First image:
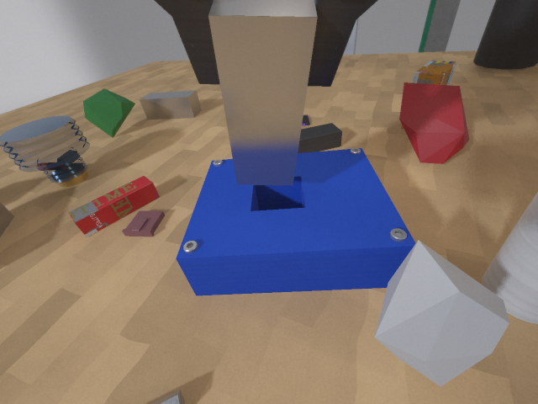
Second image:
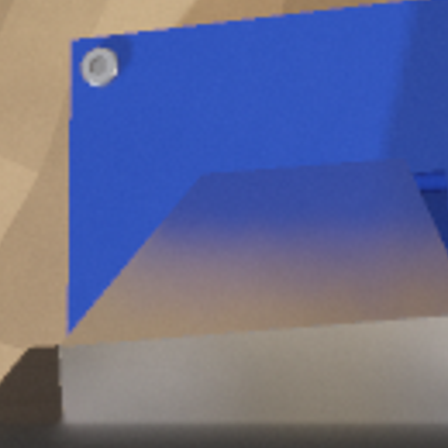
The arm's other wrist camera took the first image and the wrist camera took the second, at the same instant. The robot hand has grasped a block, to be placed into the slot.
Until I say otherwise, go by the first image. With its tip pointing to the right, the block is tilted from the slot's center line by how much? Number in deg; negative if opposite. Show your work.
Tip at x=265, y=163
50 mm back along its center line: x=265, y=65
If it were straight, that would be at x=251, y=50
The difference has a component of 12.0 px to the right
At about 2.78 px/mm, that's 12.0 / 2.78 = 4.3 mm
Its rear end leans asin(4.3 / 50) = 5° that way, so its tip points to the left
So: -5

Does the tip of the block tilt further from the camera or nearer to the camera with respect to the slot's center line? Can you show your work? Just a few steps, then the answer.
If it were straight, the block would be seen about 59° from end-on
It's seen about 41° from end-on
Its rear end leans 59 - 41 = 18° nearer to the camera, so its tip points further from the camera
So: Further

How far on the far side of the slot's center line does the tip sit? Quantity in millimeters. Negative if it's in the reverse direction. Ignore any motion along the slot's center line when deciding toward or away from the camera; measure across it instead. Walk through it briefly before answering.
Tip at x=265, y=163, slot at x=277, y=192
Gap along the axis ≈ 18.3 mm
Pushed straight in, it lands at x=269, y=192
Its miss has a component of 0.9 px further from the camera
Scale that way ≈ 1.1 px/mm
Offset = 0.9 / 1.1 = 0.8 mm
So: 0.8
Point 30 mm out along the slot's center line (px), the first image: x=272, y=142
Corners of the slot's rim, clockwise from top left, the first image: x=253, y=179, x=300, y=176, x=305, y=207, x=250, y=211
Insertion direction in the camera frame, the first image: [0.10, 0.76, 0.64]
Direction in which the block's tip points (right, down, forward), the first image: [-0.01, 0.54, 0.84]
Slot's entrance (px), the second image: x=361, y=275
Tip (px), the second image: x=311, y=268
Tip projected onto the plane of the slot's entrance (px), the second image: x=331, y=274
